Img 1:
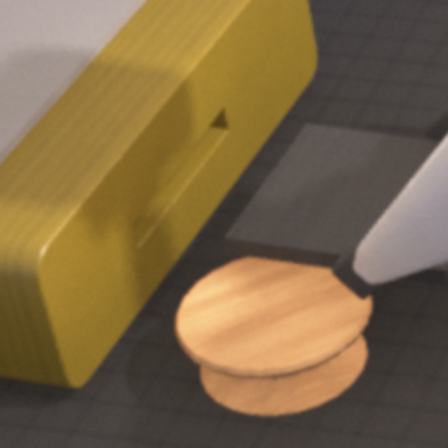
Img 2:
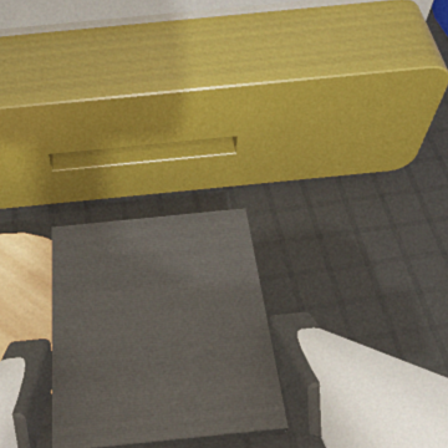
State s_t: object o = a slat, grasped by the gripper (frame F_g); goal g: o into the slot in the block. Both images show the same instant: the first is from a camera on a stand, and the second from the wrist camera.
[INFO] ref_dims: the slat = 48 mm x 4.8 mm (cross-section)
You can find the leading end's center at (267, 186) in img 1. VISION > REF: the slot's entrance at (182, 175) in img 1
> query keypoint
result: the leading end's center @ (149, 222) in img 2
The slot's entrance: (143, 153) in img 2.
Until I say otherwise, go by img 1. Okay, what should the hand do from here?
It's lined up and straight, so slide it straight in.
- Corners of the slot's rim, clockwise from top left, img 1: (224, 107), (229, 129), (138, 246), (132, 224)
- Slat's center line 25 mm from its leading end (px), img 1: (364, 200)
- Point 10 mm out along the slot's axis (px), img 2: (146, 183)
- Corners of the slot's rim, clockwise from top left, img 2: (48, 154), (237, 136), (235, 153), (52, 170)
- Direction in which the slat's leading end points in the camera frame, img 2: [-0.09, -0.84, 0.53]
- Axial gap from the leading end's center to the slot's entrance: 22.6 mm
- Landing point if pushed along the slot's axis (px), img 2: (142, 153)
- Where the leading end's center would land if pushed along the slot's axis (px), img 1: (182, 174)

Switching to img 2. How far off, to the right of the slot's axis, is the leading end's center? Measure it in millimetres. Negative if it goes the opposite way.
-0.3
